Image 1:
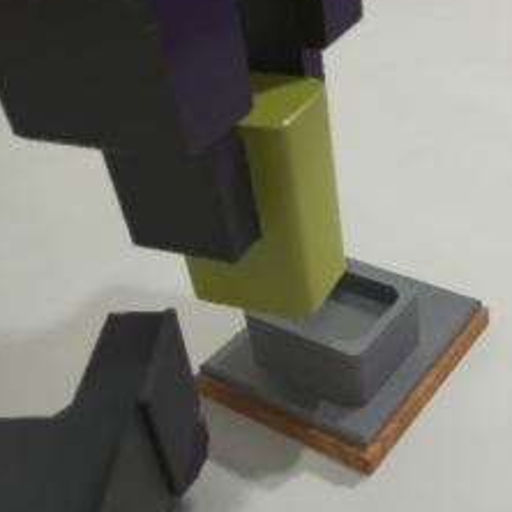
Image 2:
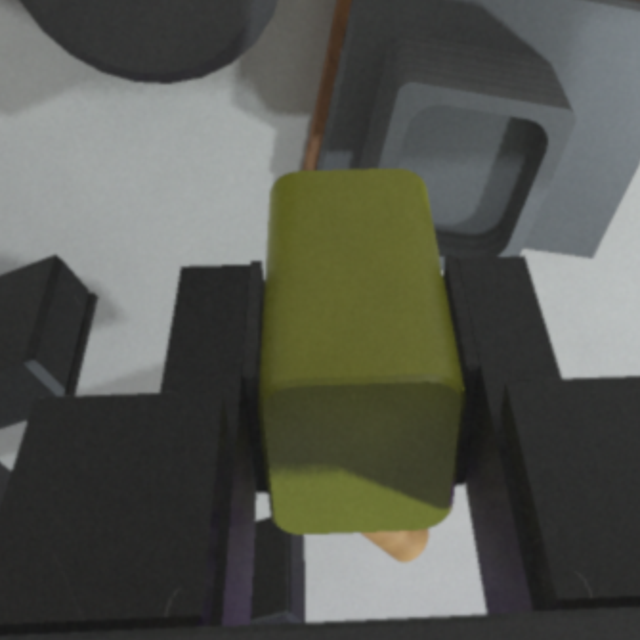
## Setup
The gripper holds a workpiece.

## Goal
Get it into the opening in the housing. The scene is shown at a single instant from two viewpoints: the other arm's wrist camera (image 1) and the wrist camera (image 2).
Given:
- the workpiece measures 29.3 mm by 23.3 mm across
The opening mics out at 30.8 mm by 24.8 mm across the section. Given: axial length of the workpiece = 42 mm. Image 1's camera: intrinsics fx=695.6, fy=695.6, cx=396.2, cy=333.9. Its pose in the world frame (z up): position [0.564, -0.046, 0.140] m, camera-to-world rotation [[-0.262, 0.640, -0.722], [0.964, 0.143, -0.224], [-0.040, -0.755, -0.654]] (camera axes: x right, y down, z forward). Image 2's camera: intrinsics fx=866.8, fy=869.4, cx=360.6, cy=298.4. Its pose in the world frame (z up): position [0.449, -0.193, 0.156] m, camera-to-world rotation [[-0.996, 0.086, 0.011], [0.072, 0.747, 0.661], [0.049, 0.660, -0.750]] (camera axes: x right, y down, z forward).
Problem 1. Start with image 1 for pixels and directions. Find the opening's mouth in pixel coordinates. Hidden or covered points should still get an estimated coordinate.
(331, 299)
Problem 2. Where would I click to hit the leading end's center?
(271, 280)
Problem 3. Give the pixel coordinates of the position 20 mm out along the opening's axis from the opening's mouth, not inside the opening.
(323, 234)
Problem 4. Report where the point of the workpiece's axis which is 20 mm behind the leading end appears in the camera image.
(256, 201)
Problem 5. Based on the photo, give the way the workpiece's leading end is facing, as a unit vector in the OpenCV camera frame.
[0.04, 0.76, 0.65]
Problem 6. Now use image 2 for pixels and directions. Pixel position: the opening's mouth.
(460, 188)
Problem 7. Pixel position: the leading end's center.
(348, 247)
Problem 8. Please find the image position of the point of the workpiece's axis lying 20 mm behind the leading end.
(354, 336)
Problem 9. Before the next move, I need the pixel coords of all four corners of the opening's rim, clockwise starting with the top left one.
(414, 99), (557, 124), (500, 265), (373, 247)
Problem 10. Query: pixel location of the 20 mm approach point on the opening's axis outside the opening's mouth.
(477, 260)
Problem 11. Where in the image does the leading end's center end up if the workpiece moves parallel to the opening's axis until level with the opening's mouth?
(344, 175)
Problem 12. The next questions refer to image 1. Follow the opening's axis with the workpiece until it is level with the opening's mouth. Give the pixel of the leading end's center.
(284, 347)
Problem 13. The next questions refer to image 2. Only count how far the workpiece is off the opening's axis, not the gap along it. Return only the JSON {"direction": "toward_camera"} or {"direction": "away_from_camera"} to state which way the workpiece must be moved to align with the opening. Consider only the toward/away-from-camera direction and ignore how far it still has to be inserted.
{"direction": "away_from_camera"}
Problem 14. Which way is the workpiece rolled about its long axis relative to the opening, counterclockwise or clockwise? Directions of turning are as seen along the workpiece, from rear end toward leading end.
Counterclockwise
